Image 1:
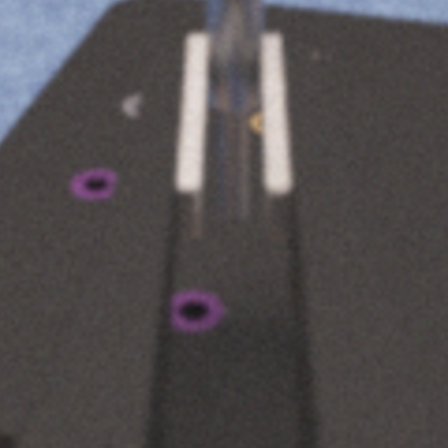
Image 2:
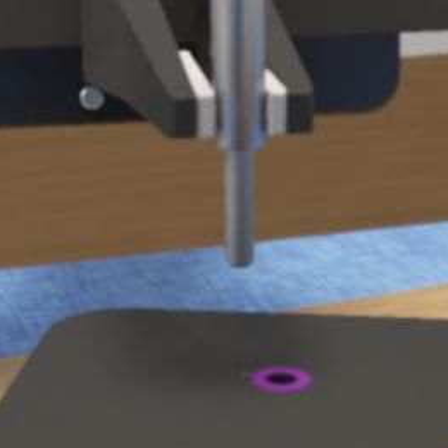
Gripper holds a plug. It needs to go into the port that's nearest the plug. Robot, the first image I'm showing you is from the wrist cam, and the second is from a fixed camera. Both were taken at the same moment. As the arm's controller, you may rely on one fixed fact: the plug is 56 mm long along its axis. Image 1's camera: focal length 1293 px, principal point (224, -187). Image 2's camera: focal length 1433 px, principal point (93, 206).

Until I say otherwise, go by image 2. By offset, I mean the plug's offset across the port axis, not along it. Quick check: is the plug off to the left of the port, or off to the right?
It's off to the left.
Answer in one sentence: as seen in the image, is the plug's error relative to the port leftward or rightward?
Its error is leftward.
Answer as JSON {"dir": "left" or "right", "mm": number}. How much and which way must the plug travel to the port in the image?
{"dir": "right", "mm": 5.8}
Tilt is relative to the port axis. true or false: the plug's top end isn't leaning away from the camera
true
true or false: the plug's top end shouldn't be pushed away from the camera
false
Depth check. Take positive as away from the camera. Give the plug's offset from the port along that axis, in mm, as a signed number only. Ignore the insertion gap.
+1.5
